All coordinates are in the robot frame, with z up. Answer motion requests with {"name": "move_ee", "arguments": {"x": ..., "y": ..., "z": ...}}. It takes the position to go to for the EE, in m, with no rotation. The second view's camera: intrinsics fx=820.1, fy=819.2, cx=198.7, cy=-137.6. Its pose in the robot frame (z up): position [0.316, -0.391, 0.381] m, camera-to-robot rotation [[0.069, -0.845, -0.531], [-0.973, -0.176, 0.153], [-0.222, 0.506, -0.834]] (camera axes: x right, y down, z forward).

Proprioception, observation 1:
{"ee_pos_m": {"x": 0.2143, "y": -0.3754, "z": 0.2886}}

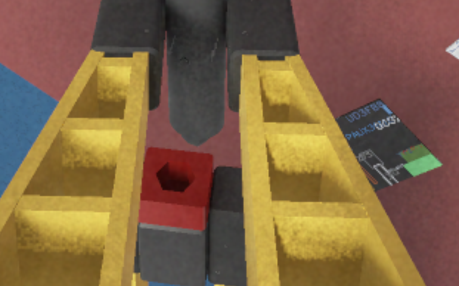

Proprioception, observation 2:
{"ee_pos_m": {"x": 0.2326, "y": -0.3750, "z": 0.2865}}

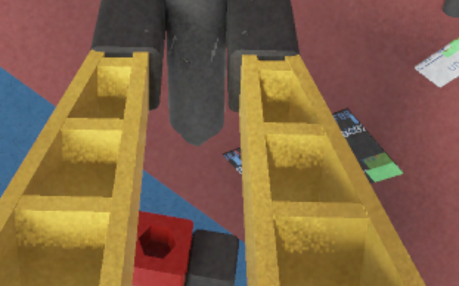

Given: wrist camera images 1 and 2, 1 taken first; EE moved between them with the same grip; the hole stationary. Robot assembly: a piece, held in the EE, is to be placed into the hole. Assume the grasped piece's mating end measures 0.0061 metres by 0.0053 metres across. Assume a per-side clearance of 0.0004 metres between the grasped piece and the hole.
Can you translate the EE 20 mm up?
{"name": "move_ee", "arguments": {"x": 0.2326, "y": -0.3750, "z": 0.3065}}
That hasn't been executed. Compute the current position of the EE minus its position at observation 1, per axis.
{"x": 0.0183, "y": 0.0004, "z": -0.0021}
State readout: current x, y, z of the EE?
{"x": 0.2326, "y": -0.3750, "z": 0.2865}
